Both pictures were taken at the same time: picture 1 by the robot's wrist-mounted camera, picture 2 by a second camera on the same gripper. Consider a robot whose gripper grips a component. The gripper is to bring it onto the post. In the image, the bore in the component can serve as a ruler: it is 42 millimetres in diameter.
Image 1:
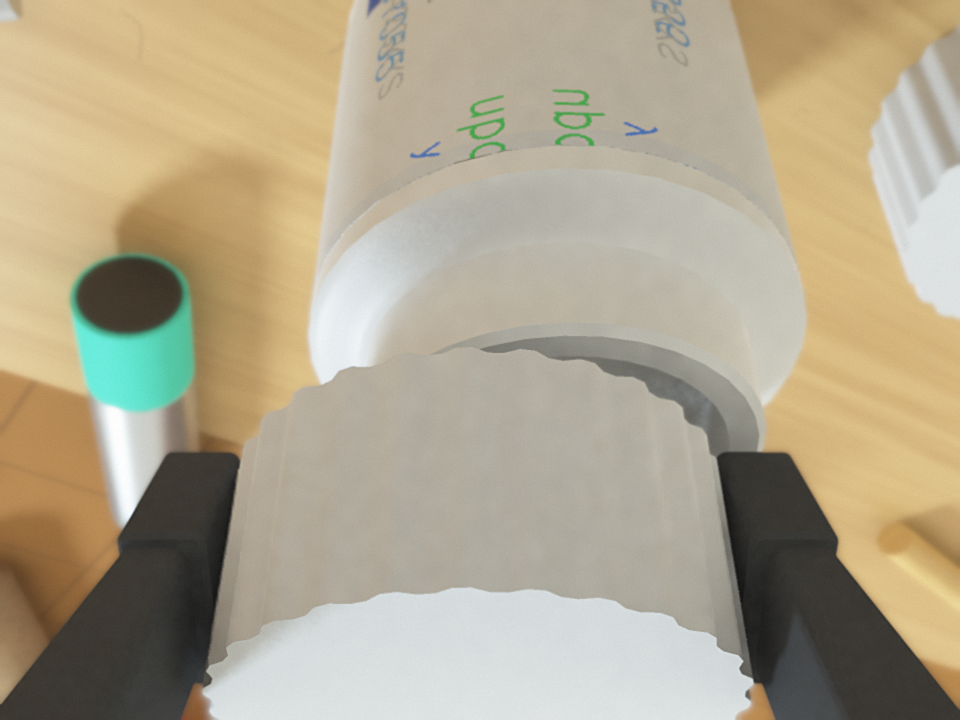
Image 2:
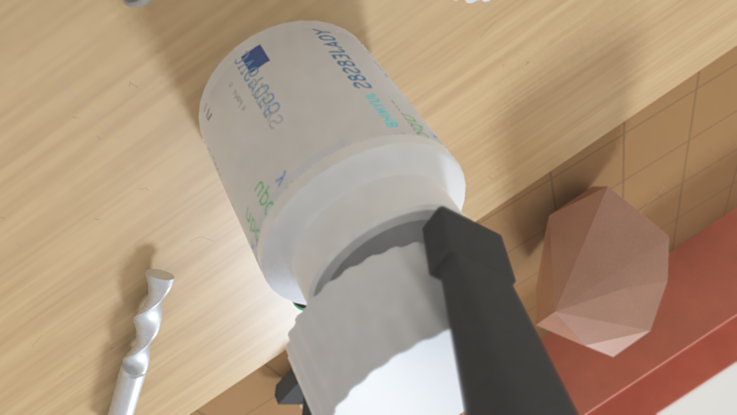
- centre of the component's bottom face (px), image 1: (478, 495)
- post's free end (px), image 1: (561, 459)
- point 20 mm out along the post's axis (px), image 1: (572, 651)
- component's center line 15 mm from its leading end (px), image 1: (478, 643)
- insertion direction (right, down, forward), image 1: [0.00, -0.78, 0.62]
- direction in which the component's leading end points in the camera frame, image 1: [0.00, -0.78, 0.62]
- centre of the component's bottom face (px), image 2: (382, 313)
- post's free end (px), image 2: (393, 273)
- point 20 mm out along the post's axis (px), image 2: (438, 346)
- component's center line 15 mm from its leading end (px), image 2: (413, 369)
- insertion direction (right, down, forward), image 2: [-0.42, -0.67, 0.61]
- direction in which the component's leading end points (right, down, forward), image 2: [-0.42, -0.67, 0.61]
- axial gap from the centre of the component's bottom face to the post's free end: 4.5 mm
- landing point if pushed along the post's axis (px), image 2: (373, 298)
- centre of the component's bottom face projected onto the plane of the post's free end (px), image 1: (477, 456)
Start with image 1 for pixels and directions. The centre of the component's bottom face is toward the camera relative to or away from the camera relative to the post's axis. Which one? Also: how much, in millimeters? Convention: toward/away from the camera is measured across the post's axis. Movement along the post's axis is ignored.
toward, 0.9 mm
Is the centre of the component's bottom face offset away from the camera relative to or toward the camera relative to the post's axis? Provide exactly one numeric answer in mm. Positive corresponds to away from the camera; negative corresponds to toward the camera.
-0.9
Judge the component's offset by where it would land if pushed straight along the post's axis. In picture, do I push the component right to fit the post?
Yes
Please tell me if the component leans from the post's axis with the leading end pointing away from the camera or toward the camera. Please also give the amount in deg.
0°
